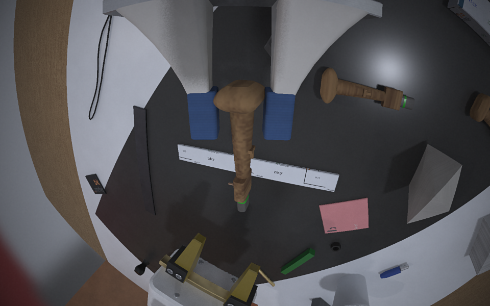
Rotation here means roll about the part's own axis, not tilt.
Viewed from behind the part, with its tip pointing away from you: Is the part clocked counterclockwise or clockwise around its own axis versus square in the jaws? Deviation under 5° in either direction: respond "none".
Clockwise
